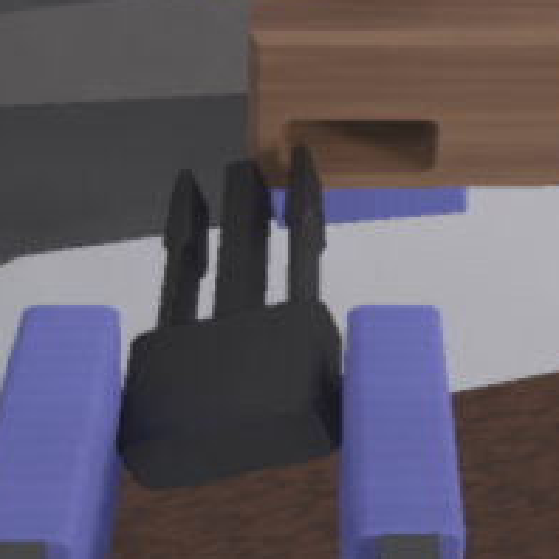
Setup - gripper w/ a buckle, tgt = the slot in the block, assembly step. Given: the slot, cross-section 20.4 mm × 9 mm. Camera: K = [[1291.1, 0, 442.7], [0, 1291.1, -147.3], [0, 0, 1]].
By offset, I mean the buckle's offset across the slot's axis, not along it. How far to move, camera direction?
3.6 mm toward the camera.
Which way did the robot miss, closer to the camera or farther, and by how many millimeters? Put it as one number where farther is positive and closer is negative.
+3.6 mm
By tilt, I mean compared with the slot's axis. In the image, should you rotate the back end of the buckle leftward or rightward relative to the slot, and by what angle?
Rightward, 2°
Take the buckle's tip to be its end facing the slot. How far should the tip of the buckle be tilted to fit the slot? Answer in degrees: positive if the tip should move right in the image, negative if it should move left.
-2°
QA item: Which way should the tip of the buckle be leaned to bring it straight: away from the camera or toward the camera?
The tip should be leaned 4° away from the camera.
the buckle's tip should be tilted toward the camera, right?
no
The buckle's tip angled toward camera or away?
toward
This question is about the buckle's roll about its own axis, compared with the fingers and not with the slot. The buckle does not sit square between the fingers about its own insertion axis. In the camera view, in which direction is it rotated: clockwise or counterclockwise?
Counterclockwise
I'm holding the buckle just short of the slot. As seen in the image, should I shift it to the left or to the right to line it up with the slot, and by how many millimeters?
To the right, 14.0 mm
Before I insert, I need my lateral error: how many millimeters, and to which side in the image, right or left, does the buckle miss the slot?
14.0 mm, left
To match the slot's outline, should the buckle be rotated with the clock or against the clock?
with
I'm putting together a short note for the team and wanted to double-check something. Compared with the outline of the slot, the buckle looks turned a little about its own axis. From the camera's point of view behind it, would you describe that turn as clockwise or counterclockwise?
Counterclockwise
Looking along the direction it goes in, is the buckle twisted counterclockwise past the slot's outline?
Yes.
